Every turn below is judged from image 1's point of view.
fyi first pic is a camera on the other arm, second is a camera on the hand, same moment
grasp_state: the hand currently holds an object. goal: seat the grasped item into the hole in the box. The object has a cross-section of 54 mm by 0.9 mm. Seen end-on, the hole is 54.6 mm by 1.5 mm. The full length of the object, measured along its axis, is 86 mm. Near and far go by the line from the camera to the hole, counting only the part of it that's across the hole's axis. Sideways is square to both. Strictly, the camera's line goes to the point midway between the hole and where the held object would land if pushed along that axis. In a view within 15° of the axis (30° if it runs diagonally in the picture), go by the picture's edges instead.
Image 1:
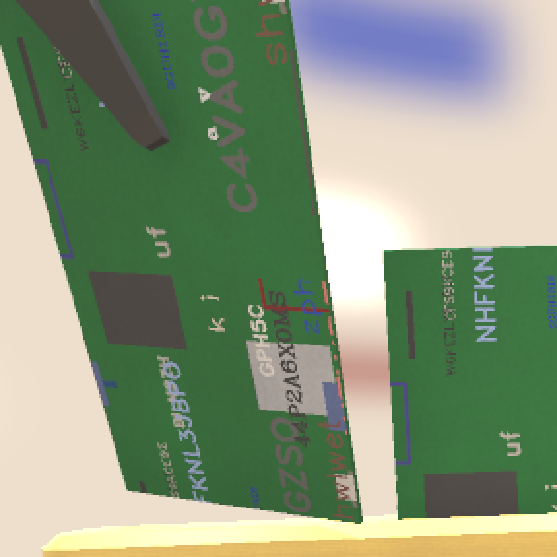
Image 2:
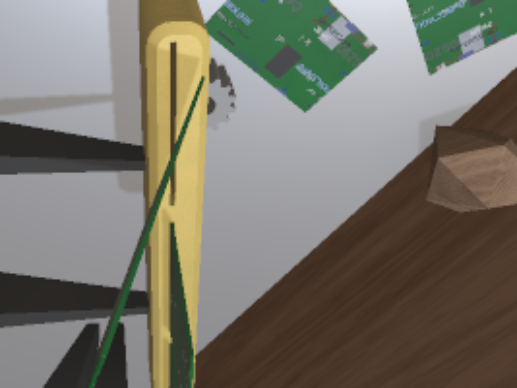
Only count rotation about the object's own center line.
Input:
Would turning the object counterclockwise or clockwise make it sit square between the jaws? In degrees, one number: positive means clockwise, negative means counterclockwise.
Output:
-17
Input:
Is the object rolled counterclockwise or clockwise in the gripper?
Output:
Clockwise
